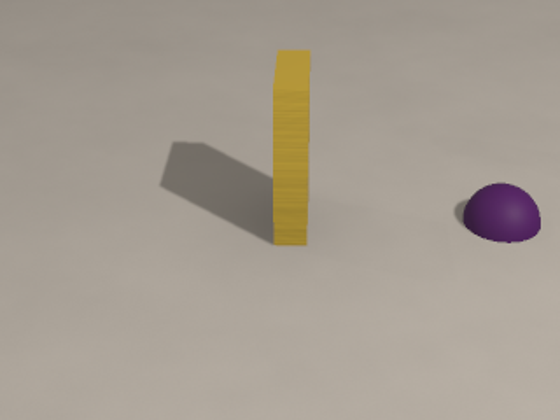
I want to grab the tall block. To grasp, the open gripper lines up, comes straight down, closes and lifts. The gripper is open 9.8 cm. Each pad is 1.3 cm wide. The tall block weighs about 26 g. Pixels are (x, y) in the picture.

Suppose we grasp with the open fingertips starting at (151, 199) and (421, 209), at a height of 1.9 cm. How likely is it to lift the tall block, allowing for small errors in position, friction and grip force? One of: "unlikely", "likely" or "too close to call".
likely
